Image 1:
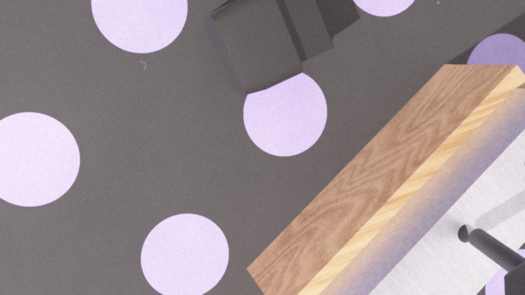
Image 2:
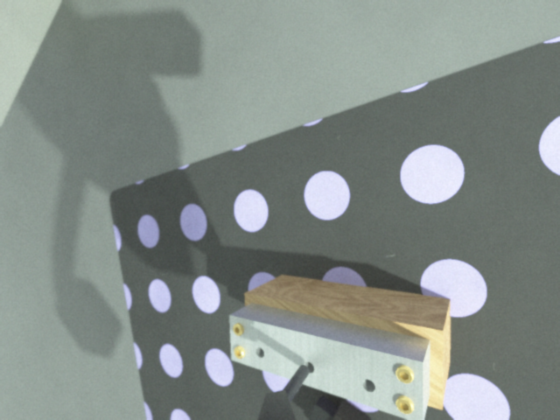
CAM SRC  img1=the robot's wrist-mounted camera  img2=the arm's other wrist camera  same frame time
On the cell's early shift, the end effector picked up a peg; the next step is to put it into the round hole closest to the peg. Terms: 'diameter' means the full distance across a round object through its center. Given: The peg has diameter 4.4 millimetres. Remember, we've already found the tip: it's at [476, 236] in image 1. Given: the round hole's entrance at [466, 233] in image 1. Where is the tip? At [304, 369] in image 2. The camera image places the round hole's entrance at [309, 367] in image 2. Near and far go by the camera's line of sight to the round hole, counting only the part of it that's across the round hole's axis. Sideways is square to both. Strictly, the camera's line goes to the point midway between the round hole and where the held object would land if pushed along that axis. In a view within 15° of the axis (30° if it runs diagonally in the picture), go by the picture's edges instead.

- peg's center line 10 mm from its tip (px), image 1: [499, 253]
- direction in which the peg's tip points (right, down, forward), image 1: [-0.18, -0.22, 0.96]
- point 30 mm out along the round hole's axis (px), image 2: [266, 415]
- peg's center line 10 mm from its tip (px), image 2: [294, 384]
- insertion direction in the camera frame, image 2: [0.52, -0.08, 0.85]
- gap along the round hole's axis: 3.1 mm
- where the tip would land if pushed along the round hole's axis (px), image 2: [308, 366]
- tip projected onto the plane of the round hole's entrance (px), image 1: [468, 233]
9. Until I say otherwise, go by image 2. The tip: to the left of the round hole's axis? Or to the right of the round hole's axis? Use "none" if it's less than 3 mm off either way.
none
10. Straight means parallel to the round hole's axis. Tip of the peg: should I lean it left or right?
Right.
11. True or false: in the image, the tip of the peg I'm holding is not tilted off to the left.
False
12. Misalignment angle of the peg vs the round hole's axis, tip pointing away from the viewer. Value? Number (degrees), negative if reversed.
5
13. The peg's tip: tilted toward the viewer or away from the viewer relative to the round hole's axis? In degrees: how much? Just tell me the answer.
5 degrees away
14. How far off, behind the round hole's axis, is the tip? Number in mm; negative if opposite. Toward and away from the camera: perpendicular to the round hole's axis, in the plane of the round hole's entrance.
-0.1
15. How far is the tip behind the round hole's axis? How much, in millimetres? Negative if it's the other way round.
-0.1
